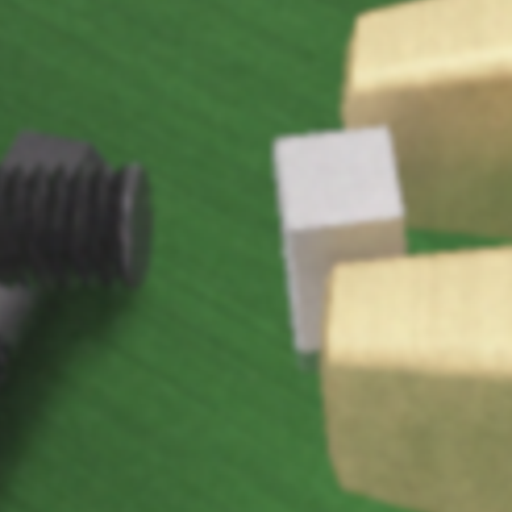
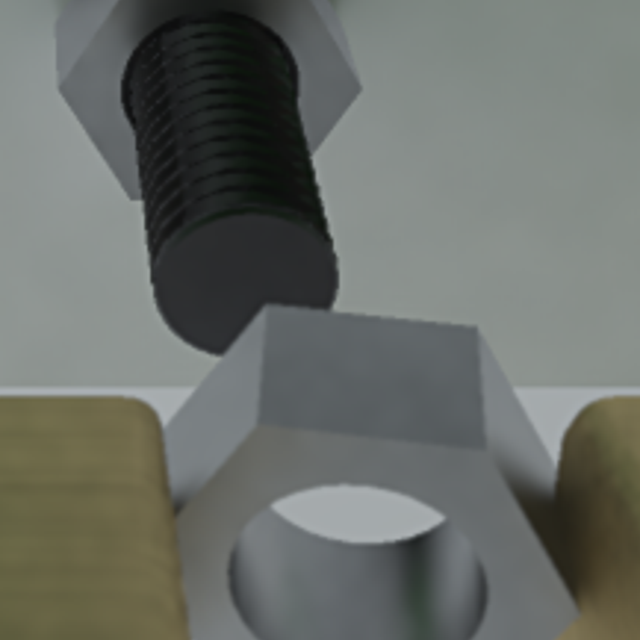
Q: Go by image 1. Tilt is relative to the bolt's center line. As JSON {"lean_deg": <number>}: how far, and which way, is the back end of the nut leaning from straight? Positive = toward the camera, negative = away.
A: {"lean_deg": -7}

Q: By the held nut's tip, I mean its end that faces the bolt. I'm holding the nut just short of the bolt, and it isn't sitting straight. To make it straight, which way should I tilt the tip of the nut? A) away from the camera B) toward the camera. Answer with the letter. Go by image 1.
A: A

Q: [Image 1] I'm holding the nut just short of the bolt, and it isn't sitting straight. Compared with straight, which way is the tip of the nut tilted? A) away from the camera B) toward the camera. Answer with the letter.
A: B

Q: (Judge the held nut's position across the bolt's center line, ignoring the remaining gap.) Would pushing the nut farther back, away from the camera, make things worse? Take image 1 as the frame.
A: No

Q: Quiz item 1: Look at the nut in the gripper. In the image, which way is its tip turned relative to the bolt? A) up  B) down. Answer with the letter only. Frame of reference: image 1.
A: B

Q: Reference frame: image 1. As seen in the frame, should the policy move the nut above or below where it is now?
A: Above

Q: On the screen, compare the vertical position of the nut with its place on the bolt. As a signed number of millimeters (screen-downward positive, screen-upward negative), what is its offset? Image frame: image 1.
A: +2 mm
